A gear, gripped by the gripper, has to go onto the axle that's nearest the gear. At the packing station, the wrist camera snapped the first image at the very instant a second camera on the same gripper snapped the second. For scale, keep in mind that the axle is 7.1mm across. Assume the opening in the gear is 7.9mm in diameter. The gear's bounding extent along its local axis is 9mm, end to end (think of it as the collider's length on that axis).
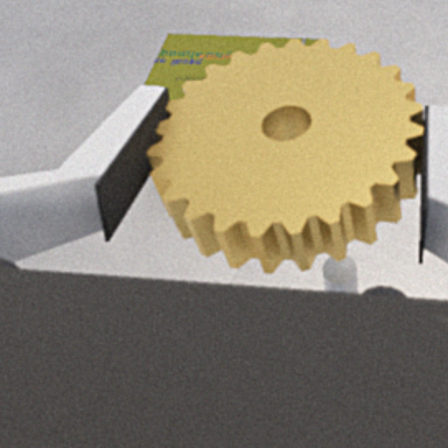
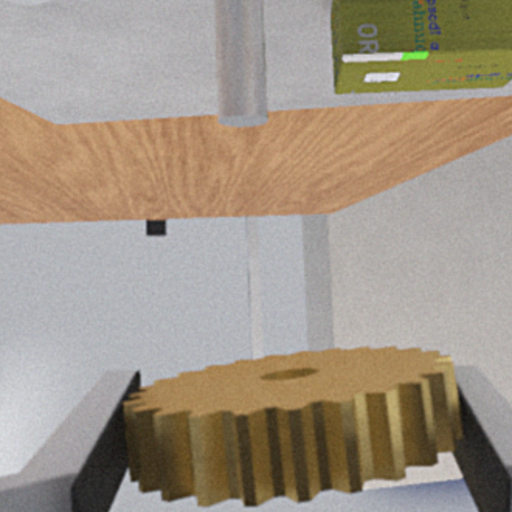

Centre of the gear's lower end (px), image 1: (295,161)
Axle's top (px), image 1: (339,268)
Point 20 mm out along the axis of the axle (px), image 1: (333,207)
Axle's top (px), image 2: (243,121)
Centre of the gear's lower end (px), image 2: (289,373)
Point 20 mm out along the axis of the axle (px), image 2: (248,263)
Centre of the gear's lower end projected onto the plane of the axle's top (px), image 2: (278,116)
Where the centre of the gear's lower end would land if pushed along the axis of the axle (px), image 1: (313,276)

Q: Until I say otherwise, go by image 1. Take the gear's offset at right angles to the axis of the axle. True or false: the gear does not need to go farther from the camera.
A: False

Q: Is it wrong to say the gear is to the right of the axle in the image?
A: Yes

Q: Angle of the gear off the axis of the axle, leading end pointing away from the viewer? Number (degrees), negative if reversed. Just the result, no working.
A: -1

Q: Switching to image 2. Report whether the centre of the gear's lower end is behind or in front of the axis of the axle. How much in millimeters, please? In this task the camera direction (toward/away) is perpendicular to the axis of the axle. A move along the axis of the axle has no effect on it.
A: 2.3 mm in front
